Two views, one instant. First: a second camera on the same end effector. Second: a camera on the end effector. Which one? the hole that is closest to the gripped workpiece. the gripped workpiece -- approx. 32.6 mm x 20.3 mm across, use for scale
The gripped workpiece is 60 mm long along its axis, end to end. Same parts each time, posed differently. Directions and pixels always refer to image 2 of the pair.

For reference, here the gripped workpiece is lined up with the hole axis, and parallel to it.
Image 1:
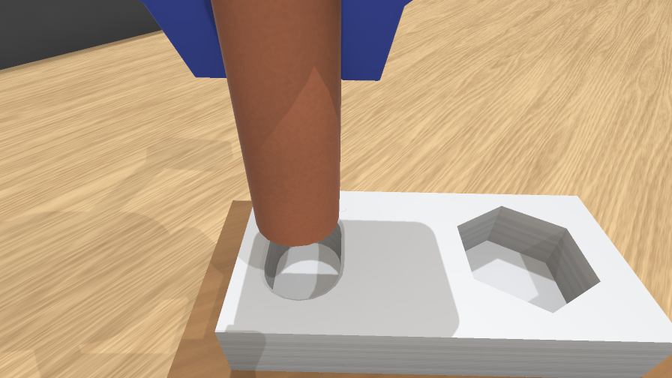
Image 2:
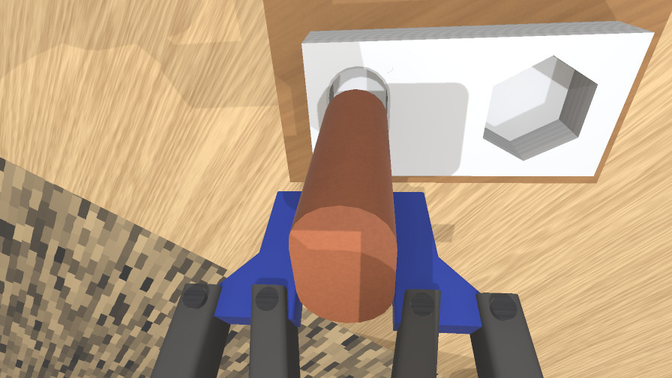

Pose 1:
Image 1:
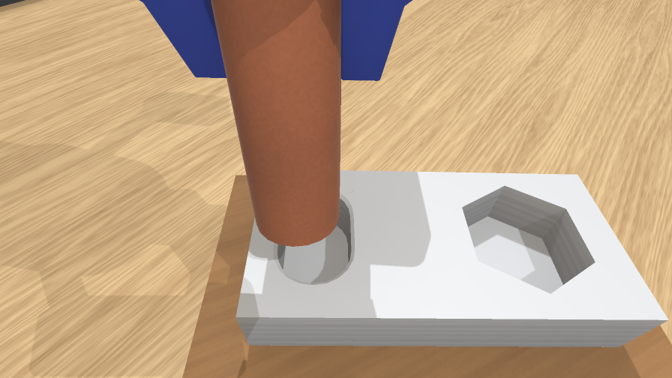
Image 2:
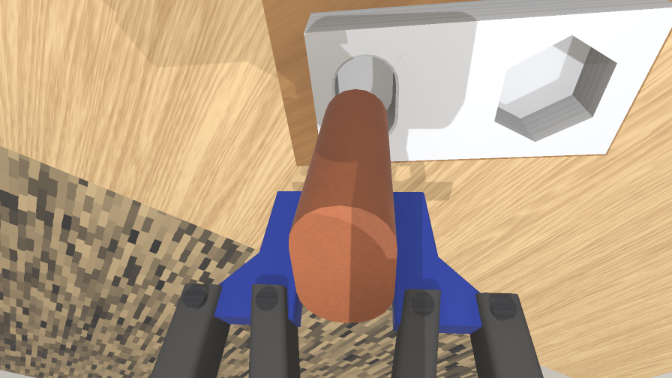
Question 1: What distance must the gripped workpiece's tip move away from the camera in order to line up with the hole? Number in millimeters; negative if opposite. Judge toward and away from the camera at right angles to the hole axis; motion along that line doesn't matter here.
-3
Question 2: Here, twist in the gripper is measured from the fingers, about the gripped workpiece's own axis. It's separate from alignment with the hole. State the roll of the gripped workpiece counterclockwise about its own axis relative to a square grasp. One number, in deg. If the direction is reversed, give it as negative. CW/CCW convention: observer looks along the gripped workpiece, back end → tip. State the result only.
0
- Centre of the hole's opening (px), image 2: x=365, y=103
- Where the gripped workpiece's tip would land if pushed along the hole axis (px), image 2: x=356, y=110

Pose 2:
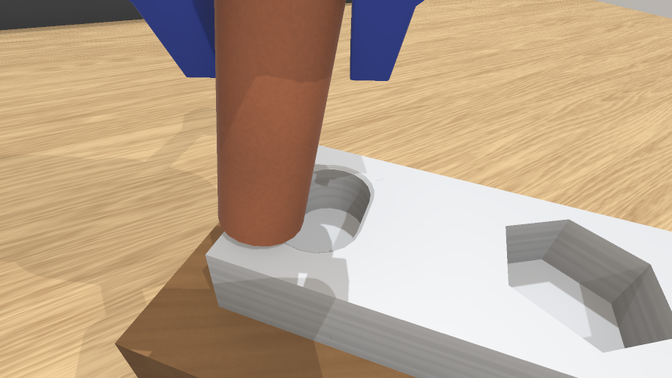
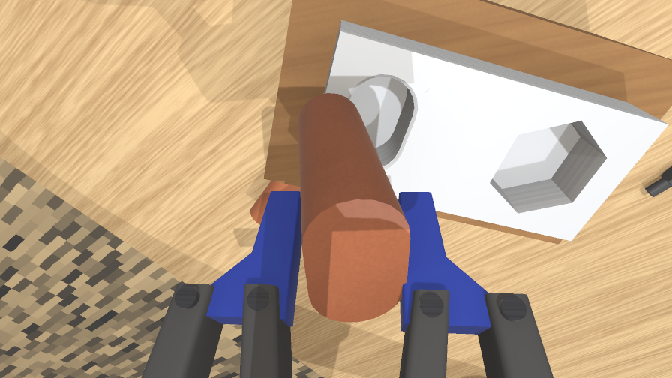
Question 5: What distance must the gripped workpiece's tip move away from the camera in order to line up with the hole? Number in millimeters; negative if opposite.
-3
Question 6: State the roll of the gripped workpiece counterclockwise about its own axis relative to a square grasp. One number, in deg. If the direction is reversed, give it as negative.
0
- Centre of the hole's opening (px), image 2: x=375, y=128
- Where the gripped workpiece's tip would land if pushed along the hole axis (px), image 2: x=330, y=137

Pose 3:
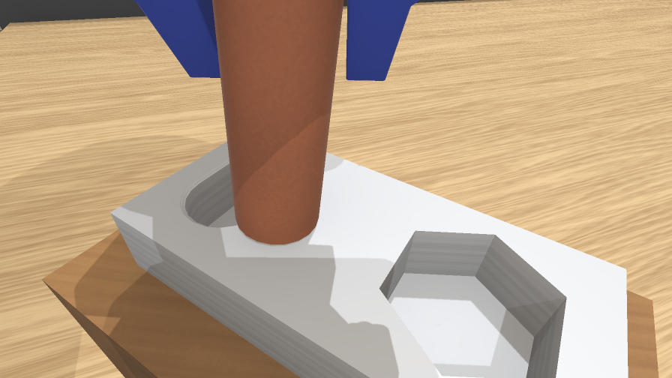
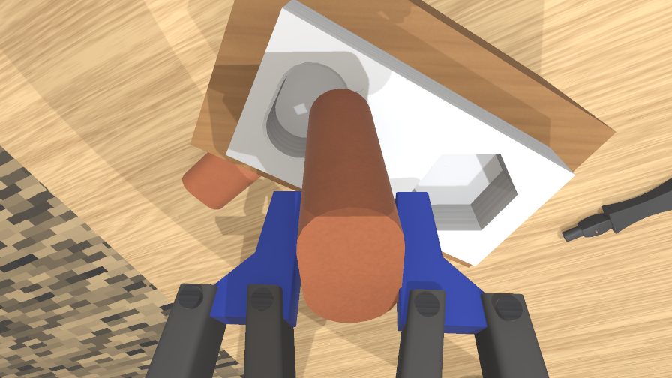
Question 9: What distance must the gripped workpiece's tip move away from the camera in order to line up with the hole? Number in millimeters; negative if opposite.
-4
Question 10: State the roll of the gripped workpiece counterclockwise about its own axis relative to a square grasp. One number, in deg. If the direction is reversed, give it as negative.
0
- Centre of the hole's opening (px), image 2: x=305, y=116
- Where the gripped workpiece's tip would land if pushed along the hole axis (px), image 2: x=341, y=134

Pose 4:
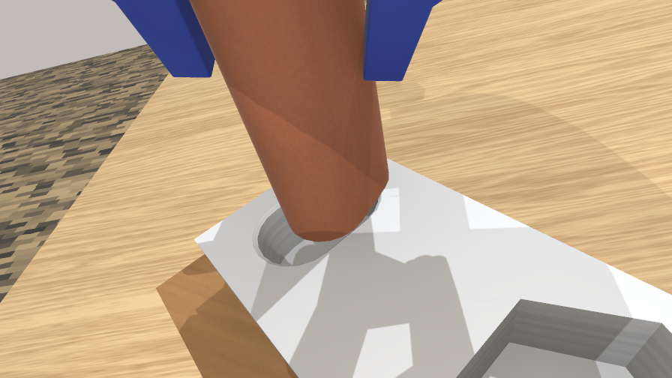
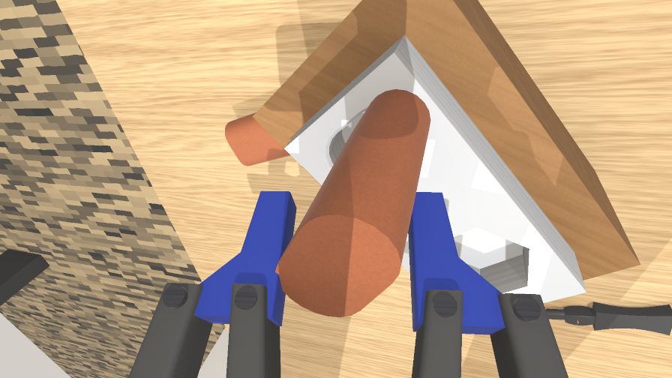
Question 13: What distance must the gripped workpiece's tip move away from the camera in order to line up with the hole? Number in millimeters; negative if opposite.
7
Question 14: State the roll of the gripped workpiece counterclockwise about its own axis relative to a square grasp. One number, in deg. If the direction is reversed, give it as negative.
-30
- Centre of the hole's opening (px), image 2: x=370, y=147
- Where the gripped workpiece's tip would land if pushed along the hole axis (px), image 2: x=387, y=134
